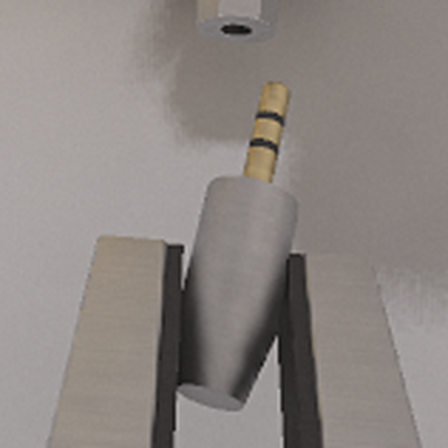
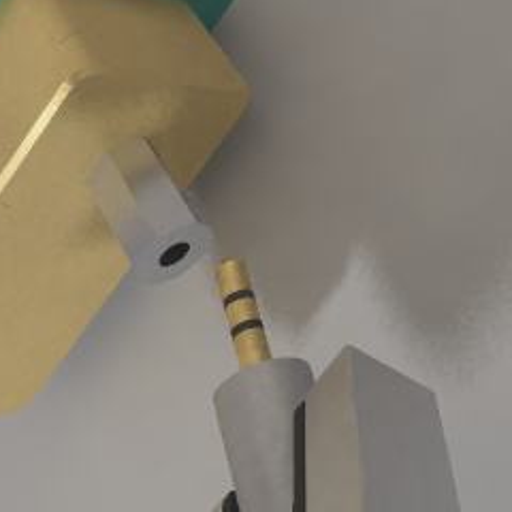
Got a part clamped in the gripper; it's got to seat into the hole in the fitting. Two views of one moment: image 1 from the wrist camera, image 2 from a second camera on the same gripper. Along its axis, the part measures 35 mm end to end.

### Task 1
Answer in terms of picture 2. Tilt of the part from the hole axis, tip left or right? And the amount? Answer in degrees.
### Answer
right, 15 degrees
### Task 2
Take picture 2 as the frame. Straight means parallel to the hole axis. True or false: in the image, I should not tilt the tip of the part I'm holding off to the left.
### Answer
False
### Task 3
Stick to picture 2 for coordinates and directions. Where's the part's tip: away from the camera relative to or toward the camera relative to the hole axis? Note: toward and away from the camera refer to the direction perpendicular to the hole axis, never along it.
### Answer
toward
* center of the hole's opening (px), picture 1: (236, 29)
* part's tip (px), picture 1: (277, 86)
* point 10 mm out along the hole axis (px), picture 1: (232, 111)
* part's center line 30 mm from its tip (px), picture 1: (220, 348)
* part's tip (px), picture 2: (228, 264)
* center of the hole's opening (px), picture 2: (174, 253)
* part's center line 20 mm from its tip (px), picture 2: (278, 442)
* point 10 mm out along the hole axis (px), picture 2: (215, 323)
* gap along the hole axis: 6.5 mm
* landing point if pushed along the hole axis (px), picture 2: (201, 220)
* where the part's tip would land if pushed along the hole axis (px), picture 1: (278, 34)
